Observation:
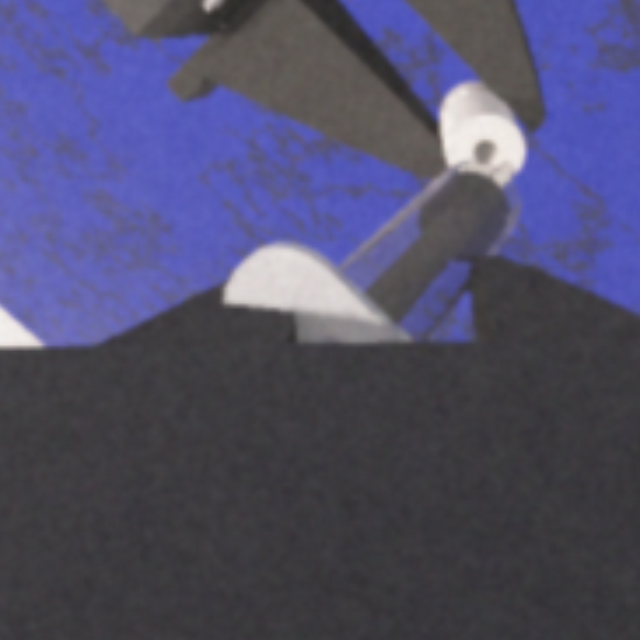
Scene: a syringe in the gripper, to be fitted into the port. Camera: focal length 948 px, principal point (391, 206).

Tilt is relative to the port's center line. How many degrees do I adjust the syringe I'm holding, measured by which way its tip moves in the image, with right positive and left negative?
-19°
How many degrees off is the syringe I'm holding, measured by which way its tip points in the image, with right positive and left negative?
19°
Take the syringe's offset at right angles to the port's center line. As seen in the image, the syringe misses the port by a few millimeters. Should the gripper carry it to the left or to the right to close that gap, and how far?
To the left, 2.8 mm
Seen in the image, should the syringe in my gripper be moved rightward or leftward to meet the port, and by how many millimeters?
Leftward, 2.8 mm
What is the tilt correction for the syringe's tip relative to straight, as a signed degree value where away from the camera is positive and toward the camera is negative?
-10°
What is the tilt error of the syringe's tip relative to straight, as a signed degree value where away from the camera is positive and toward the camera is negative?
+10°
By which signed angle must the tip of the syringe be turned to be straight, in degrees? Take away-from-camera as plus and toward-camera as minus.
-10°
